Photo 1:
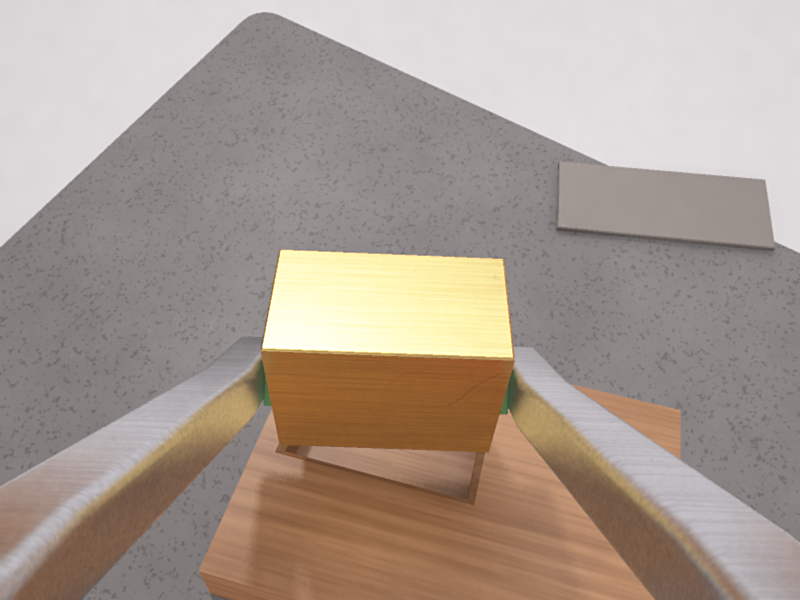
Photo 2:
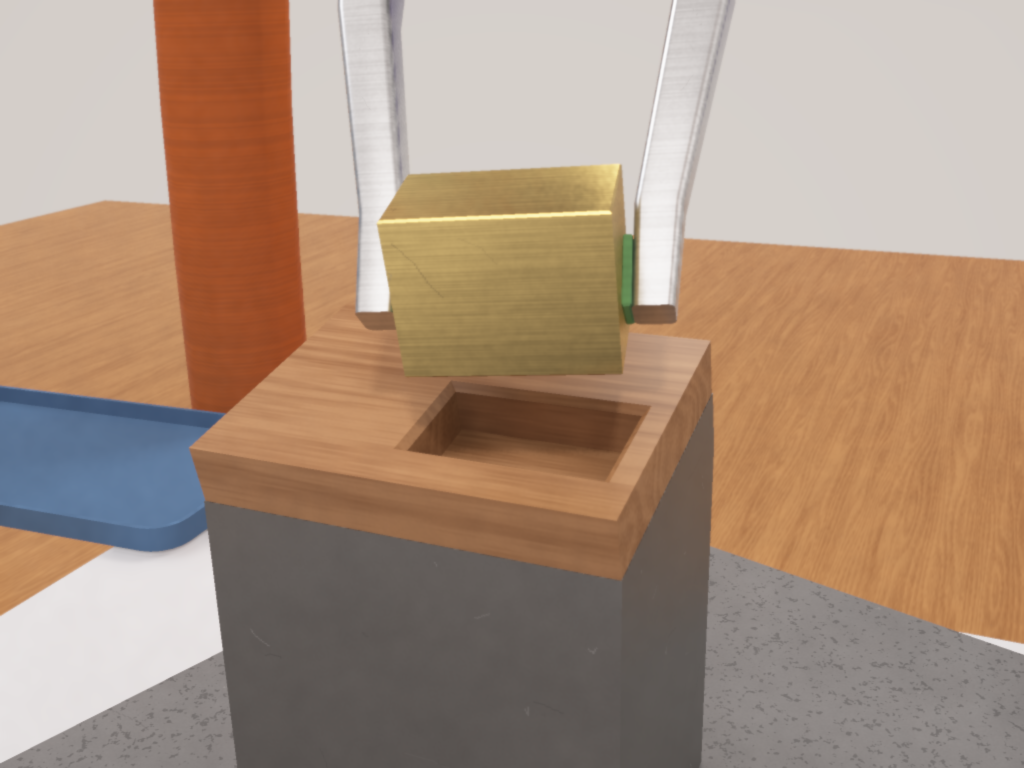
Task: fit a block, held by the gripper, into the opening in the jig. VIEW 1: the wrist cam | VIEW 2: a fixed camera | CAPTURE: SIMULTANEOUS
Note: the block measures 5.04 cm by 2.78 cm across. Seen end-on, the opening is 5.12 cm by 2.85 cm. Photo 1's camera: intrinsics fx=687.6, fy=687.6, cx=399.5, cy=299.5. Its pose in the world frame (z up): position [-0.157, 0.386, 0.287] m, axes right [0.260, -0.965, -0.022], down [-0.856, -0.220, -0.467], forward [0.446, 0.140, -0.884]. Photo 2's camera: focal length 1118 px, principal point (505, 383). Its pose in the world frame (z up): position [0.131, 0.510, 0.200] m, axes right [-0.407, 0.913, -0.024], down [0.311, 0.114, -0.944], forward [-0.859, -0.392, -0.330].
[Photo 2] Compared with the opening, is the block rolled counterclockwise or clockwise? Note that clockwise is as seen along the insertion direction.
counterclockwise
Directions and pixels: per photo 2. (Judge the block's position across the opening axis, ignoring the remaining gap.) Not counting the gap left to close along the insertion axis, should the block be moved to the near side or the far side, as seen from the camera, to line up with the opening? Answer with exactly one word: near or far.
near
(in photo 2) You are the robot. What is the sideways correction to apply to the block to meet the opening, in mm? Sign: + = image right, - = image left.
-1.9 mm
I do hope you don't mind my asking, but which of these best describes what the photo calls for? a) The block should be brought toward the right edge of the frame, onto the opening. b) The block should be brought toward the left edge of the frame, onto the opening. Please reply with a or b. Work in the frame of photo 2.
b
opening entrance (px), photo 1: (388, 426)
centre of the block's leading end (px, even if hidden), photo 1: (386, 400)
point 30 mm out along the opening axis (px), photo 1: (391, 365)
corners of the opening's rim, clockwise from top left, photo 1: (319, 365), (487, 406), (468, 496), (284, 447)
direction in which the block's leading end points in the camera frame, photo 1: [-0.04, 0.64, 0.76]
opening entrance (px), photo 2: (523, 427)
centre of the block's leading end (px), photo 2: (521, 346)
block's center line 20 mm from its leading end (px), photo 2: (511, 270)
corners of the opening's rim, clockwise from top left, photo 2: (454, 385), (641, 409), (603, 476), (404, 445)
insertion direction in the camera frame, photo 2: [0.11, 0.85, 0.51]
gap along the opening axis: 20.3 mm
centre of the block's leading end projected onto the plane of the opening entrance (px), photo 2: (529, 418)
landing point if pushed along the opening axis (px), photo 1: (384, 439)
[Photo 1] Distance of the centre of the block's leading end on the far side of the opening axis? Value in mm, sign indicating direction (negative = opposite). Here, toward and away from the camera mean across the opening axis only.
-4.1
